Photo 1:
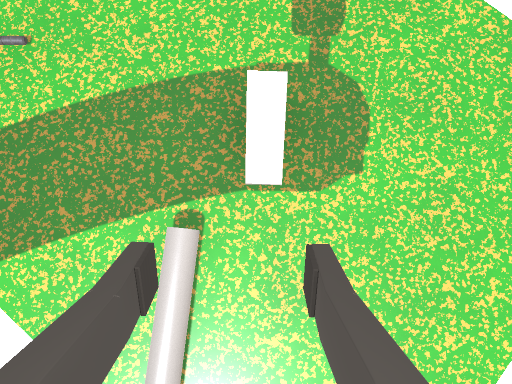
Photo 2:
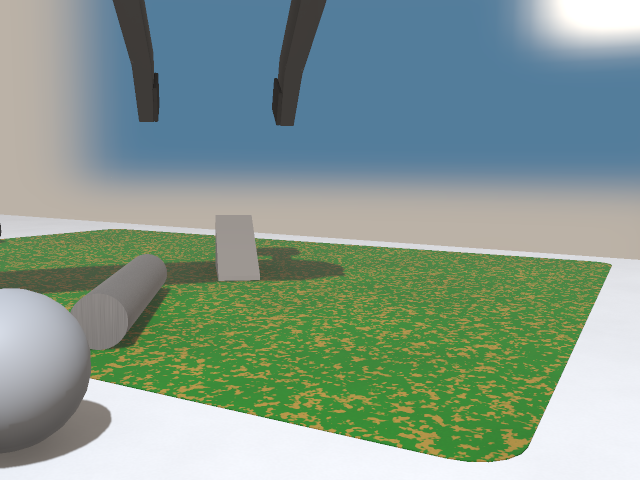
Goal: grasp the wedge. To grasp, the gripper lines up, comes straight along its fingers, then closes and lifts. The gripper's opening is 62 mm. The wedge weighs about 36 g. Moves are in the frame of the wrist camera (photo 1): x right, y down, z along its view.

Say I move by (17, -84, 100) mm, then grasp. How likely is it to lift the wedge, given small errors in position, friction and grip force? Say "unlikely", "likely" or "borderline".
likely

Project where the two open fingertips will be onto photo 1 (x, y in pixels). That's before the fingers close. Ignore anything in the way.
(222, 117) and (308, 118)

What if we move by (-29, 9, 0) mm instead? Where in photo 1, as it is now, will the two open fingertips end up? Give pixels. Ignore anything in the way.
(87, 287) and (235, 288)

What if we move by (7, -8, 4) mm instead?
(175, 243) and (319, 245)

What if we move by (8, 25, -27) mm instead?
(156, 355) and (339, 357)

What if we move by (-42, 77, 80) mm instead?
(129, 354) and (223, 355)
